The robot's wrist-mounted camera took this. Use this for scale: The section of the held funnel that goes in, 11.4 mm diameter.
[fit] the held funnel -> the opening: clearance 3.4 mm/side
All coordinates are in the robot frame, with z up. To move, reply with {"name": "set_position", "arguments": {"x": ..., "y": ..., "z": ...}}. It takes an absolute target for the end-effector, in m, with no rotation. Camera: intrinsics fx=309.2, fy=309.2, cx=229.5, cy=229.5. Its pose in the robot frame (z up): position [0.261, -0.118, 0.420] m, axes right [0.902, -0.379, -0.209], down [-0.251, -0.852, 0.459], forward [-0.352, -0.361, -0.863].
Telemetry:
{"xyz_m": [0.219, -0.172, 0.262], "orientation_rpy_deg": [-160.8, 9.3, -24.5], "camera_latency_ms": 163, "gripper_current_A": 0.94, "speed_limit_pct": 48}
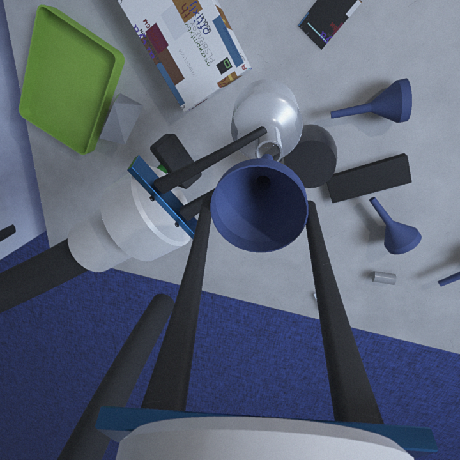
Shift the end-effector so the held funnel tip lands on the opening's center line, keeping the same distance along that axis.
{"name": "set_position", "arguments": {"x": 0.221, "y": -0.173, "z": 0.262}}
